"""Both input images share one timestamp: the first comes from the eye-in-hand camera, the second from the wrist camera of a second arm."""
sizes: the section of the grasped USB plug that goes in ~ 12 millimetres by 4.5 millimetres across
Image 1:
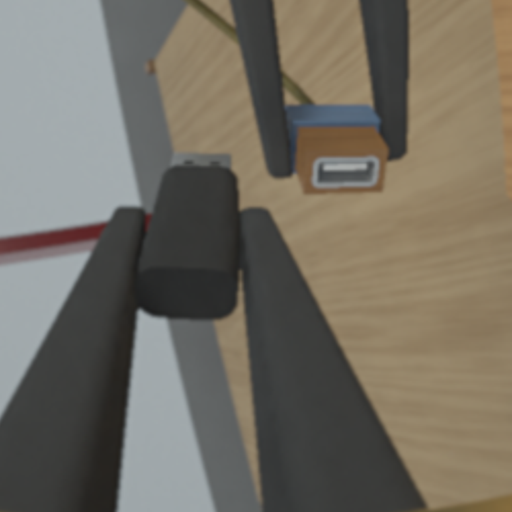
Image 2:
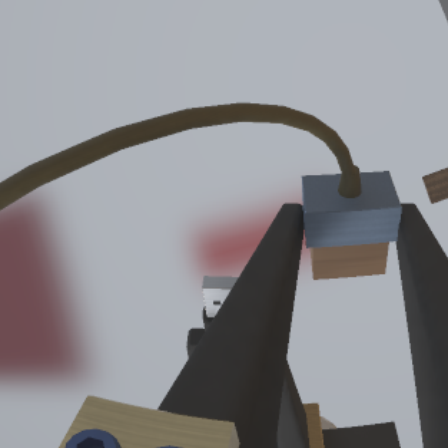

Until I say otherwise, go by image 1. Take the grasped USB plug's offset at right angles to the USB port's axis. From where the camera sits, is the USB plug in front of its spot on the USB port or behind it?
in front

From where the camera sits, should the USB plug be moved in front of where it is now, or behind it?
behind

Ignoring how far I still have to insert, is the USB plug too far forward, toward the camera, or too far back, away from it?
It's too far forward.

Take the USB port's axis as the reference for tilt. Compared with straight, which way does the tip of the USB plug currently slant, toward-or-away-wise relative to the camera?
Away from the camera

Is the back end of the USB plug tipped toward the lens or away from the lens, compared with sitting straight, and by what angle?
Toward the lens, 5°

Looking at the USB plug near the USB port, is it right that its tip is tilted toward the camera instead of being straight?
No

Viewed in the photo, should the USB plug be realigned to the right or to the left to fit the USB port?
Right

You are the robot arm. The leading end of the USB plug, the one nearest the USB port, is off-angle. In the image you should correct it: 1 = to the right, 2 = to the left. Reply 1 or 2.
2
